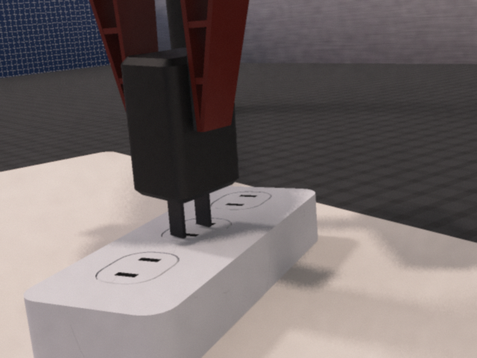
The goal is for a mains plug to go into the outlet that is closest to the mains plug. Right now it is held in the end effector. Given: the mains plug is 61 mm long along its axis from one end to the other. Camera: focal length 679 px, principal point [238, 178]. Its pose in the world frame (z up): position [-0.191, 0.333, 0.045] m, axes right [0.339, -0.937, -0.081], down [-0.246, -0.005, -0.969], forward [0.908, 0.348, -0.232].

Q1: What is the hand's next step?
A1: Swing the mains plug's top 3 degrees further from the camera, pivoting on its bottom. Roll it 16 degrees anticlockwise, as seen from its top. Move the mains plug 0.20 cm to the right and 0.33 cm further from the camera. Then guide it straight in.

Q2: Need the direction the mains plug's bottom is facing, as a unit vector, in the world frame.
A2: [0.04, 0.04, -1.00]

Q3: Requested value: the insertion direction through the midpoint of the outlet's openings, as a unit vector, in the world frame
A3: [0.00, 0.00, -1.00]

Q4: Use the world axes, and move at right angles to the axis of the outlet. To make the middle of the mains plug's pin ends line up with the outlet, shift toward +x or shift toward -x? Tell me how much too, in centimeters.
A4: +x, 0.38 cm

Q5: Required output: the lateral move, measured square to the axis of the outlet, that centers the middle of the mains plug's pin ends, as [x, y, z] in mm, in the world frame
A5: [3.8, -0.4, 0.0]

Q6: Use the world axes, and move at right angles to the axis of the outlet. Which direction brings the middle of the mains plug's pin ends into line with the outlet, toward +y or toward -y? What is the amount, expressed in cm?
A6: -y, 0.04 cm

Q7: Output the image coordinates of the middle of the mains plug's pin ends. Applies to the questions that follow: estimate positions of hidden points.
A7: [191, 231]

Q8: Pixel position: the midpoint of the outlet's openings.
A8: [196, 229]

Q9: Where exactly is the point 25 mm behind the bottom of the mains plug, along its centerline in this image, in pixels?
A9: [185, 161]

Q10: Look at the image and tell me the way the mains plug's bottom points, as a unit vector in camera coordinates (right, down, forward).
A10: [0.06, 0.96, 0.29]

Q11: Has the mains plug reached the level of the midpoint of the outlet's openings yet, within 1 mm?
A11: yes

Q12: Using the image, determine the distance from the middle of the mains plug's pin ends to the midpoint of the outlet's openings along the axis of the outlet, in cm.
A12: 0.05 cm

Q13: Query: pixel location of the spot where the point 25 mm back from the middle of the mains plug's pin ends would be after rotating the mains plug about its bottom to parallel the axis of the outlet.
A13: [184, 160]

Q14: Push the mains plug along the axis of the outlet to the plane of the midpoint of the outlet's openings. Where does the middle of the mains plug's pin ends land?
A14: [191, 232]

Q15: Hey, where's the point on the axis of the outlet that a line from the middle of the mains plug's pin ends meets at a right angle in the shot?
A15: [196, 227]

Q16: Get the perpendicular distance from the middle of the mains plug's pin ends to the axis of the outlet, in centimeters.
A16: 0.38 cm
